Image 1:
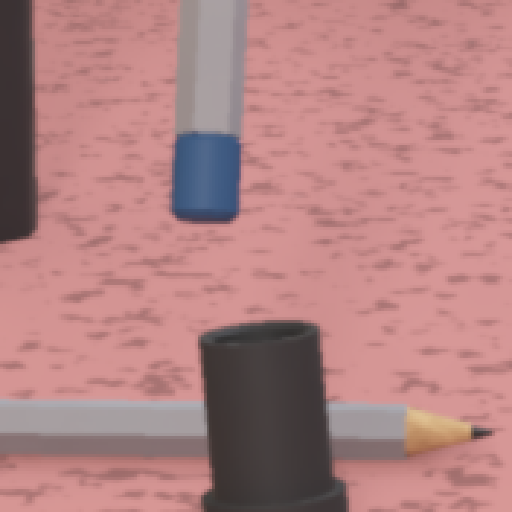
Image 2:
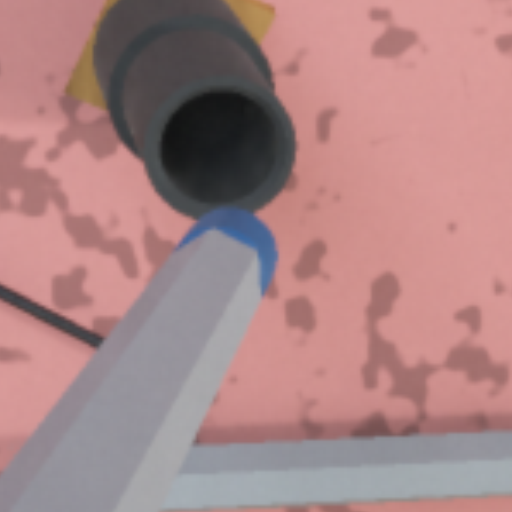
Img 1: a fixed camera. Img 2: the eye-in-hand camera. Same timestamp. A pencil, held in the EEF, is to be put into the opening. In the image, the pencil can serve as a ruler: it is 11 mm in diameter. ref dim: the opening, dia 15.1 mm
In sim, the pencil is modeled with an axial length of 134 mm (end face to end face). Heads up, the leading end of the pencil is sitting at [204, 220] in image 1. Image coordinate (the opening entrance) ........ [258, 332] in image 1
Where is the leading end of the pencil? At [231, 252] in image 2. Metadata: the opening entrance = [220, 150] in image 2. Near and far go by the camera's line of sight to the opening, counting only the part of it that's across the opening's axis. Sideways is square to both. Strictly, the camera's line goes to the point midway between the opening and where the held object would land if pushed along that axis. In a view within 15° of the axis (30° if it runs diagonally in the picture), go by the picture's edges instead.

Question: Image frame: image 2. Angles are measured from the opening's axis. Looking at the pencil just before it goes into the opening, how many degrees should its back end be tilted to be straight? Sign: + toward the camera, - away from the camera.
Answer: -14.8°

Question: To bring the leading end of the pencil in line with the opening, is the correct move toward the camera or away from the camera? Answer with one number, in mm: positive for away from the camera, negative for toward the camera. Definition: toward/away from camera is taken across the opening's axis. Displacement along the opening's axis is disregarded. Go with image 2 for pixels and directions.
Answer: -5.6

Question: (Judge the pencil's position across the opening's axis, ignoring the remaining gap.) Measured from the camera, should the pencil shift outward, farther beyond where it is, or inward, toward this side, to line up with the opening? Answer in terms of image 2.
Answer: Inward

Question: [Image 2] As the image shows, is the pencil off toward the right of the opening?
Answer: No

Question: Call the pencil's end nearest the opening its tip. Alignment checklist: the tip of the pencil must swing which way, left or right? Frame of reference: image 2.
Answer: left

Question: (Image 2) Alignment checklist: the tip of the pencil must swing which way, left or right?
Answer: left
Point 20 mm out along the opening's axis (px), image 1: [246, 208]
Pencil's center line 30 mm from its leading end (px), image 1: [212, 33]
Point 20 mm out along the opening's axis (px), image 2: [246, 200]
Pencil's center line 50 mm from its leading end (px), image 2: [162, 363]
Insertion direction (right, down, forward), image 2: [-0.02, -0.25, 0.97]
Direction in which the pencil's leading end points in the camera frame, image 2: [0.26, -0.11, 0.96]
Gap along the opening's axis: 18.5 mm
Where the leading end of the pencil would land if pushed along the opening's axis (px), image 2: [208, 201]
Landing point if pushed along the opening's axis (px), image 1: [215, 335]

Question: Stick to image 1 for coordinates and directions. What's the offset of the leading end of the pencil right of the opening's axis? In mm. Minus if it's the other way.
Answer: -6.9
